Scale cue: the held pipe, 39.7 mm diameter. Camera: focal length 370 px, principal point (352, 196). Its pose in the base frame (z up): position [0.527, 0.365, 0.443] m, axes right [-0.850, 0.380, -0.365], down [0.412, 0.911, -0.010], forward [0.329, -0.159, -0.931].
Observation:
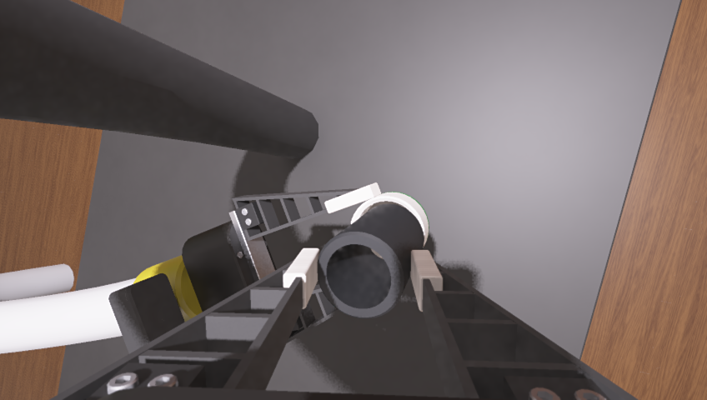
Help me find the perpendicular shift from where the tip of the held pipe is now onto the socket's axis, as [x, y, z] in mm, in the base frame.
[4.4, -1.4, 0.2]
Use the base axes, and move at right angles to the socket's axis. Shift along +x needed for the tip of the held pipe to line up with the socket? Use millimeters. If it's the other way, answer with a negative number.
4.4
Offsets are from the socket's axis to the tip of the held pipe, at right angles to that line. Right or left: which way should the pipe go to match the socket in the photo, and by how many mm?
Left, 4.6 mm
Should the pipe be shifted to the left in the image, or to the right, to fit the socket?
It should be shifted to the left.
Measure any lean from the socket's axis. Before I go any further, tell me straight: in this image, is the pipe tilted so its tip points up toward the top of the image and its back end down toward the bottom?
Yes
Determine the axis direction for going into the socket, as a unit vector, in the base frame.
[0.00, -0.15, -0.99]
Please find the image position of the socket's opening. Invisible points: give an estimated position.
(386, 233)
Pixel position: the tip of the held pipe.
(390, 237)
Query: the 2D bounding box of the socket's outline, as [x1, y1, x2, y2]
[354, 201, 419, 265]
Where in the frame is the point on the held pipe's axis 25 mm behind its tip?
(379, 250)
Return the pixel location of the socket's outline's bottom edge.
(385, 265)
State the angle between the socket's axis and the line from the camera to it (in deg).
18
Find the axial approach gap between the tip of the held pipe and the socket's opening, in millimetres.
10.2
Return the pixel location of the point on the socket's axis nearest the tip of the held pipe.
(382, 237)
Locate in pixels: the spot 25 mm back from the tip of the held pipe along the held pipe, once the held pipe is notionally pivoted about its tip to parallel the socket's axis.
(380, 247)
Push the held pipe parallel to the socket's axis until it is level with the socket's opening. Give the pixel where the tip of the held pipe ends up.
(393, 233)
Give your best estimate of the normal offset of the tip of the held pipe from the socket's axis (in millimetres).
4.6
